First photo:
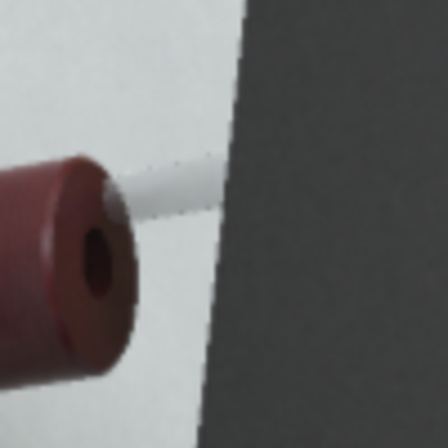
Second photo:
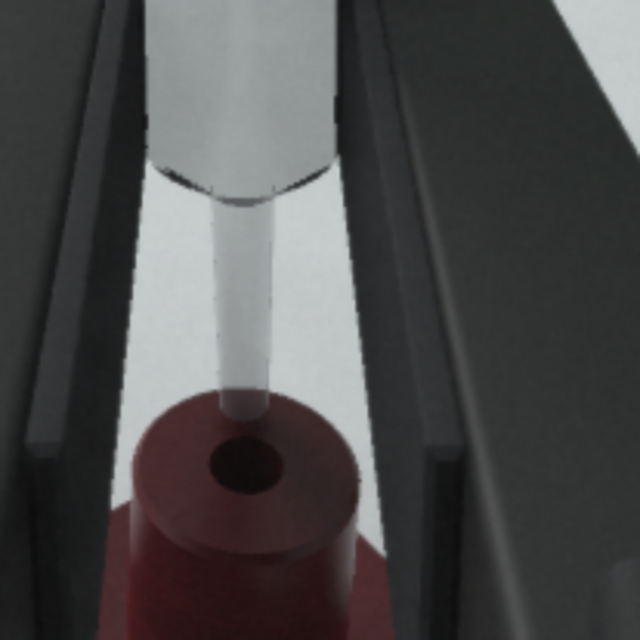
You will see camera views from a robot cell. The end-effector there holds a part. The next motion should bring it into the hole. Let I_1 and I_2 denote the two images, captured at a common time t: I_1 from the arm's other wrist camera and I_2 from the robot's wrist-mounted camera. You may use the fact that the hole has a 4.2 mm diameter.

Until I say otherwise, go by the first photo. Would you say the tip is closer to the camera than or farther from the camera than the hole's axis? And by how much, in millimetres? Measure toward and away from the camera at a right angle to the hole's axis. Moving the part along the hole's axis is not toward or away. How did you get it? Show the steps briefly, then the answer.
The first photo: tip at (115, 201), hole at (97, 263)
The second photo: tip at (243, 403), hole at (246, 464)
Let g be the gap along the axis, d the offset away from the first photo's camera, and s the offset downward in the first photo
s ≈ -3.4 mm
In the first photo it looks 1.4 mm out along the axis: 0.91 g + 0.42 d + 0.01 s = 1.4
In the second photo it looks -0.4 mm across the axis (right is positive): 0.84 d + 0.55 s = -0.4
Solving: g = 0.8 mm, d = 1.8 mm
Final answer: farther, 1.8 mm

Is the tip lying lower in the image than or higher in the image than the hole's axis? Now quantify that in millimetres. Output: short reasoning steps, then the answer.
Tip at (115, 201), hole at (97, 263)
Gap along the axis ≈ 0.8 mm
Pushed straight in, it lands at (103, 202)
Its miss has a component of 58.5 px up in the image
Scale that way ≈ 17.3 px/mm
Offset = 58.5 / 17.3 = 3.4 mm
Final answer: higher, 3.4 mm
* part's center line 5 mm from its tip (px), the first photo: (188, 186)
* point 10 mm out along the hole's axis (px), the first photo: (252, 238)
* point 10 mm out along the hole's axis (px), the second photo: (255, 312)
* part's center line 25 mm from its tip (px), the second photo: (241, 12)
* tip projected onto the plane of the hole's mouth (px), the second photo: (243, 414)

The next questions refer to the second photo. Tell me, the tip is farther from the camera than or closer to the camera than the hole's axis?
farther

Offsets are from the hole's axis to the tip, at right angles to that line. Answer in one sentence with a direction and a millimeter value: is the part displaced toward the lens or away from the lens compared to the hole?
It is displaced 3.8 mm away from the lens.
